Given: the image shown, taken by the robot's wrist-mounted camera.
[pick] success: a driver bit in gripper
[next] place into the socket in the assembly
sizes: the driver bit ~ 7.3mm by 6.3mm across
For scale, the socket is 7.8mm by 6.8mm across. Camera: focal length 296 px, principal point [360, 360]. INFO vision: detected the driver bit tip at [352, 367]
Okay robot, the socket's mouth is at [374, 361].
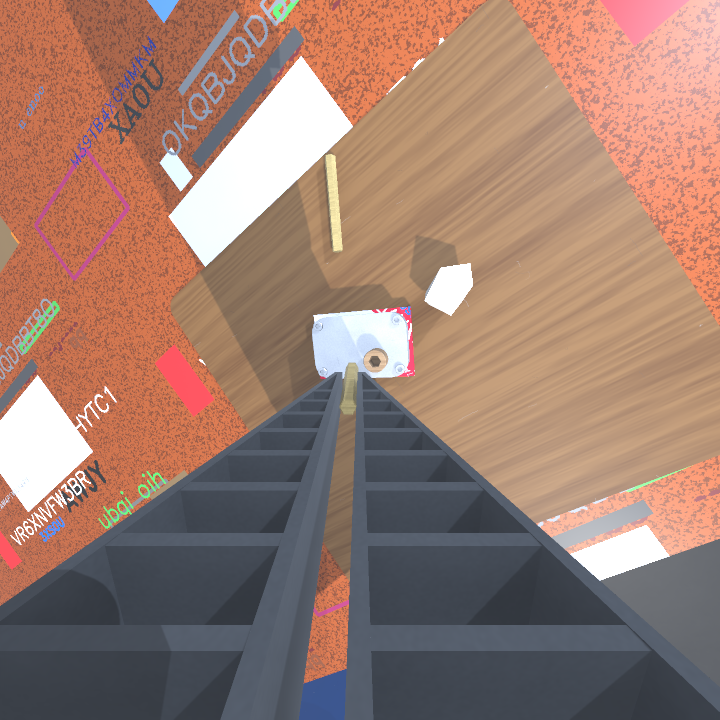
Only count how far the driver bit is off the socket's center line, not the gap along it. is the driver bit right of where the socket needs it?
no
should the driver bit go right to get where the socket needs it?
yes
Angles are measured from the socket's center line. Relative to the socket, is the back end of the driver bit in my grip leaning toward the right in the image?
Yes
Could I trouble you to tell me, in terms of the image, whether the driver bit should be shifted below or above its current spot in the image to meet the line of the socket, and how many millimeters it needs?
Above, 1.5 mm
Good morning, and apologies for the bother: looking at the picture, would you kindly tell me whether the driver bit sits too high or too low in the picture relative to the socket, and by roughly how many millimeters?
Too low, by 1.5 mm
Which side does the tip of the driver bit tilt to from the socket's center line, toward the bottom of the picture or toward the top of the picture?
Up
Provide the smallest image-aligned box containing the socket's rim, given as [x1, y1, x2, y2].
[368, 356, 380, 366]
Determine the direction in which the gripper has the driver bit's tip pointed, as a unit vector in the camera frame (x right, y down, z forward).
[0.00, -0.24, 0.97]
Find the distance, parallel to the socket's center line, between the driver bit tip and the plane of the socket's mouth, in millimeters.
Hard to tell when looking along the axis: about 2 to 22 mm. A look from the side would help.
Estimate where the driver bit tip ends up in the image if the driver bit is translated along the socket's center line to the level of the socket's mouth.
[358, 363]
